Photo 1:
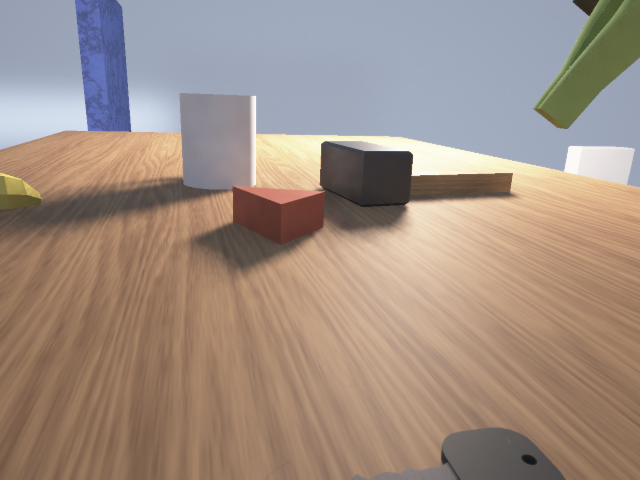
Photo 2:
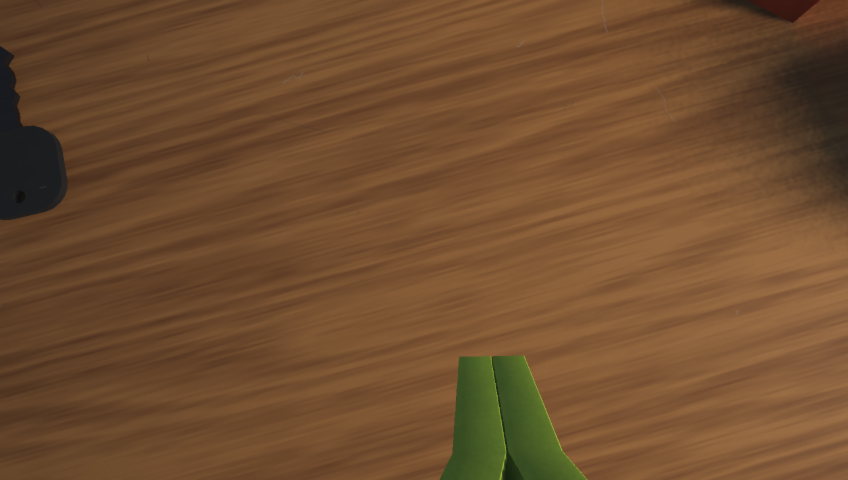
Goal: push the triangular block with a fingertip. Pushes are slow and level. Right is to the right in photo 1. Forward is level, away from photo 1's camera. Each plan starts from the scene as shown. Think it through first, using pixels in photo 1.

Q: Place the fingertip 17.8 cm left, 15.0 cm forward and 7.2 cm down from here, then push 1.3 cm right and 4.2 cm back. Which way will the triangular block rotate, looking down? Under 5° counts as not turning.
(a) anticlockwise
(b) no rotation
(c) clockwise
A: Center of mass: (278, 212)
Path: (242, 191) to (250, 202)
Looking along the push, its line passes 1.9 cm right of the center of mass.
Pushing on the right turns it counterclockwise.
Answer: a

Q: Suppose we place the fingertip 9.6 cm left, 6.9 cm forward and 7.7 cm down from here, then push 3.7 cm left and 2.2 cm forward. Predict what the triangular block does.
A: Center of mass: (278, 212)
Path: (343, 225) to (291, 216)
The line of the push goes through the center of mass.
That leaves almost no lever to turn it.
Answer: It slides along with almost no turn.
